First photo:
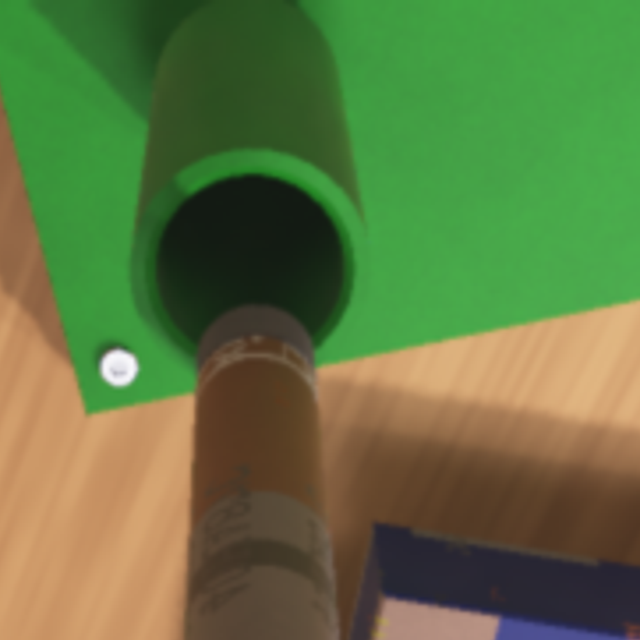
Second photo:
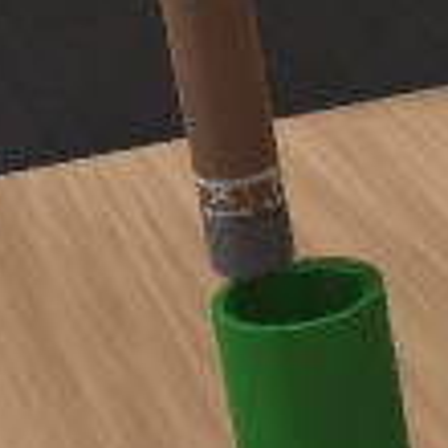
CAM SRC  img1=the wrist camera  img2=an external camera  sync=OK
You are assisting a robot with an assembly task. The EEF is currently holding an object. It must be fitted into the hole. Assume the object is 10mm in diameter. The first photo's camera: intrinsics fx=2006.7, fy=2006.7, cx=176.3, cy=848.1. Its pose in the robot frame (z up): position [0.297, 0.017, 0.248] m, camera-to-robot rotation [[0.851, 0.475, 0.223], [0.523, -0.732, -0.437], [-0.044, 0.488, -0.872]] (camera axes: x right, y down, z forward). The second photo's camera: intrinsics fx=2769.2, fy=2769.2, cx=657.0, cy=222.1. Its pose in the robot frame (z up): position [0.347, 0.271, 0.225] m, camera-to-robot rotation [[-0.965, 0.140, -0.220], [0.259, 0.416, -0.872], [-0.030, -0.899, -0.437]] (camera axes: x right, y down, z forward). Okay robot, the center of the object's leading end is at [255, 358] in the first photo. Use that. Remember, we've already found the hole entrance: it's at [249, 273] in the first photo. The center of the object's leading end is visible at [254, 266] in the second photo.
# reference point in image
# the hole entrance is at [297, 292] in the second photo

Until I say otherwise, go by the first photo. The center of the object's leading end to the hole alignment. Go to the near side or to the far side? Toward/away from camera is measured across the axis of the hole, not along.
Near side
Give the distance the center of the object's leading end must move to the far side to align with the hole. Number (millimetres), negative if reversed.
-6.7
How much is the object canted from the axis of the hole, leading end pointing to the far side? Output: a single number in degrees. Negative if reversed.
0
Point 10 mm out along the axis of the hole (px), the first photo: [250, 313]
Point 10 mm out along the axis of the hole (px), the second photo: [283, 214]
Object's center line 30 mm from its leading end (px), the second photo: [211, 27]
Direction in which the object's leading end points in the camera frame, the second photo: [0.10, 0.91, 0.39]
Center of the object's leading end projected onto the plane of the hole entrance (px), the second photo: [257, 281]
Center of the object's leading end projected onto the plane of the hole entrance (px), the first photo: [255, 350]
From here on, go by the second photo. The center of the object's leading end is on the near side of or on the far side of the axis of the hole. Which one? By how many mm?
Far side, 5.2 mm
